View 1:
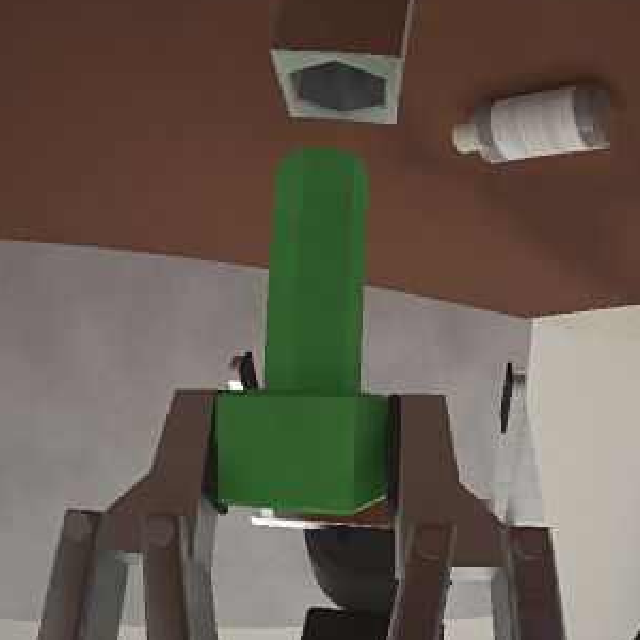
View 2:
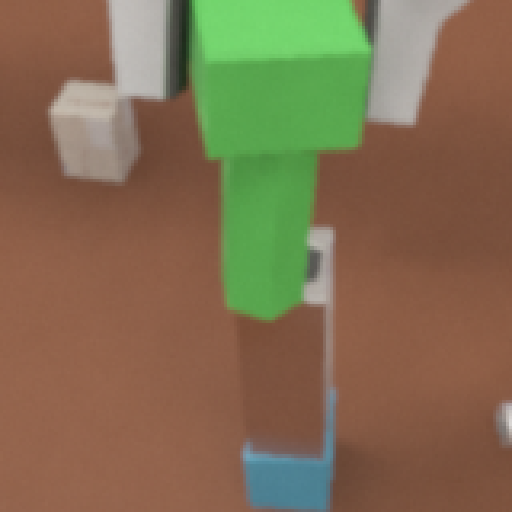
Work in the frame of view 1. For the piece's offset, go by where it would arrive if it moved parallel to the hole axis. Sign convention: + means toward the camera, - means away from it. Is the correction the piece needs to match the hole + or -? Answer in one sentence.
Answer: The correction is +.
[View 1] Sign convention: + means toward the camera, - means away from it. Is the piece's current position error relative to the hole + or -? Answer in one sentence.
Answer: The error is -.
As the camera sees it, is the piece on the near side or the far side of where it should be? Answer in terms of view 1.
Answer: the far side
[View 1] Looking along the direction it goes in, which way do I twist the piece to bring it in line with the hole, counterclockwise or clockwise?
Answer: Twist it 16° clockwise.
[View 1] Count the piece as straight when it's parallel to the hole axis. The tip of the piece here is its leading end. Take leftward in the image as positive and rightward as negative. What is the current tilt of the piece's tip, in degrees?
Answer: 4°
